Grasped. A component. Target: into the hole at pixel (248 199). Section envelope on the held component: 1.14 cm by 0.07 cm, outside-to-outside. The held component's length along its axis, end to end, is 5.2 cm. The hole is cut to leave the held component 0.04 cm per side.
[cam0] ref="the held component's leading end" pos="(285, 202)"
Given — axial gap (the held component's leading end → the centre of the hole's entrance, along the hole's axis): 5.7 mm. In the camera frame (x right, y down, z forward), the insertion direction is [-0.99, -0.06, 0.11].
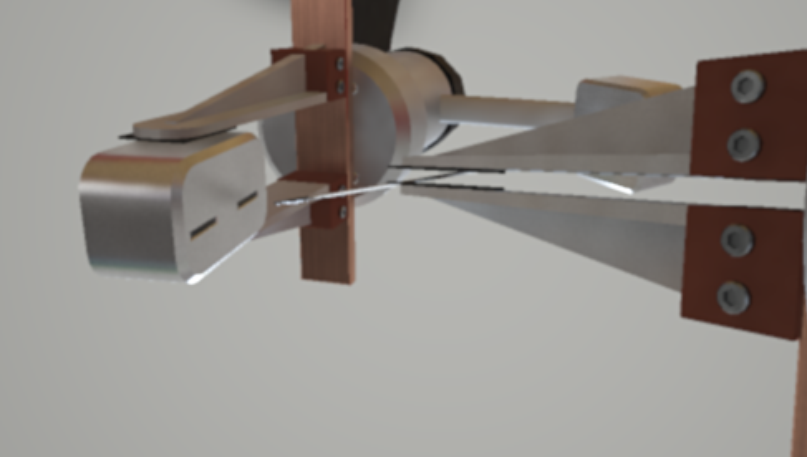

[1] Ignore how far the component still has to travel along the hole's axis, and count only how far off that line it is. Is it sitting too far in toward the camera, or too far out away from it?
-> Too far out away from it

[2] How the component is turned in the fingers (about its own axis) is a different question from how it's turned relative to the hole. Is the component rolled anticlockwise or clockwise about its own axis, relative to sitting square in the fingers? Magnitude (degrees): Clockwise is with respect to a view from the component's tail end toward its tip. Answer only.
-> Anticlockwise, 1°

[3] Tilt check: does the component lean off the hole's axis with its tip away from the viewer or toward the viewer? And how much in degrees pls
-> Away, 11°

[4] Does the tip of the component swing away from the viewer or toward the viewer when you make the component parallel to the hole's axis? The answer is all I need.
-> Toward

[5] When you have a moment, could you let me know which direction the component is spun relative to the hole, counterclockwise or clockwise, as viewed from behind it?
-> Clockwise

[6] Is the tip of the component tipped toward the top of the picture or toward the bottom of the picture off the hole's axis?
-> Down

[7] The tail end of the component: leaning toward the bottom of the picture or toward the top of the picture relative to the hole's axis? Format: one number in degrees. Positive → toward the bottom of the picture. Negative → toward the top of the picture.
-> -11
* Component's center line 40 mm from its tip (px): (426, 179)
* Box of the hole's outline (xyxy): [237, 190, 257, 209]
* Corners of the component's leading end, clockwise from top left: (273, 201), (295, 200), (296, 202), (274, 204)
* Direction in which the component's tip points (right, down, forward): [-0.95, 0.14, 0.29]
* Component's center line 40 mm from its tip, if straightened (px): (433, 210)
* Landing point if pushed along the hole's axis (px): (264, 201)
